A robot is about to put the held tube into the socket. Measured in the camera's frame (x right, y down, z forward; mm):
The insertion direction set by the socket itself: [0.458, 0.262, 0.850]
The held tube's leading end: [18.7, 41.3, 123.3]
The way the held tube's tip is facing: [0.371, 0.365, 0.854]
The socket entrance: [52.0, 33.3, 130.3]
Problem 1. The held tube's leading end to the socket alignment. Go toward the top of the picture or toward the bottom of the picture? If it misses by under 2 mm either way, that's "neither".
up
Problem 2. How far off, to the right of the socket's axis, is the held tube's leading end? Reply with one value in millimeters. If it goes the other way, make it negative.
-27.7
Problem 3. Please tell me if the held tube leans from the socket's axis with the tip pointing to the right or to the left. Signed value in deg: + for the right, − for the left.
-5.3
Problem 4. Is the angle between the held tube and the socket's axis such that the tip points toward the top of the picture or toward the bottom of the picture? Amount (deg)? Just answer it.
down, 5.5°
